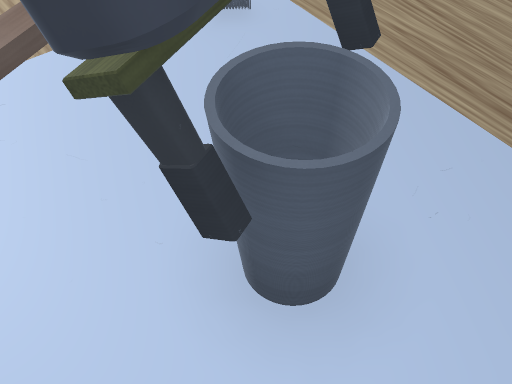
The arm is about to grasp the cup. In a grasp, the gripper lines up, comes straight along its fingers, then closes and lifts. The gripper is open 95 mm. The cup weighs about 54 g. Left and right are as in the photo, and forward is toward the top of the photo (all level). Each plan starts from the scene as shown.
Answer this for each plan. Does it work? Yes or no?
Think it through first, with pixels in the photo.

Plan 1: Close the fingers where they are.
Open fingertips: (236, 216) and (357, 50)
Their height above the table: 85 mm
Way in: clear.
The fingers overlap it by 15 mm from their tips.
Width at the pads: 62 mm
Once gripped, the pads press on it head-on.
Weight: about 54 g
Center of mass: (295, 196)
The pads can hold that.
Answer: Yes

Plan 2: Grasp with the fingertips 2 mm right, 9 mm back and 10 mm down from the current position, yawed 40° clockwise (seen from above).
Open fingertips: (179, 198) and (427, 125)
Their height above the table: 75 mm
Way in: clear.
The fingers overlap it by 26 mm from their tips.
Width at the pads: 63 mm
Once gripped, the pads press on it head-on.
Weight: about 54 g
Center of mass: (295, 196)
The pads can hold that.
Answer: Yes

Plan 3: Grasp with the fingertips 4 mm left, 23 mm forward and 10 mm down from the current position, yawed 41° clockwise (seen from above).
Open fingertips: (171, 130) and (399, 73)
Their height above the table: 75 mm
Way in: clear.
The fingers overlap it by 23 mm from their tips.
They meet a corner or a slope.
That's too steep for friction to hold.
Answer: No

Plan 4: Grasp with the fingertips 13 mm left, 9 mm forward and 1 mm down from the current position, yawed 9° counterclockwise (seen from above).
Open fingertips: (217, 203) and (305, 35)
Their height above the table: 84 mm
Way in: clear.
The fingers overlap it by 16 mm from their tips.
Width at the pads: 58 mm
Once gripped, the pads press on it about 20° from head-on.
Weight: about 54 g
Center of mass: (295, 196)
The pads can hold that.
Answer: Yes
